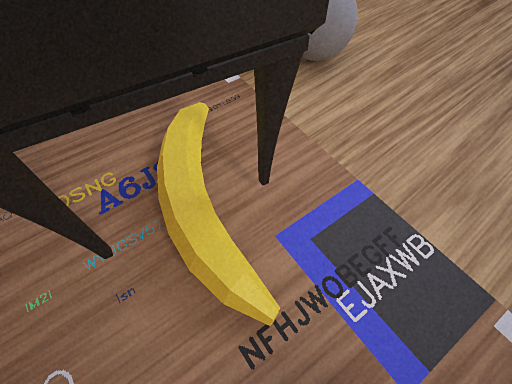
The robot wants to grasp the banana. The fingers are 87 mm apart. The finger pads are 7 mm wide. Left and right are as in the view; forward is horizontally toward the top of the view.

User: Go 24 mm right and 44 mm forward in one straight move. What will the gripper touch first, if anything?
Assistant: The banana
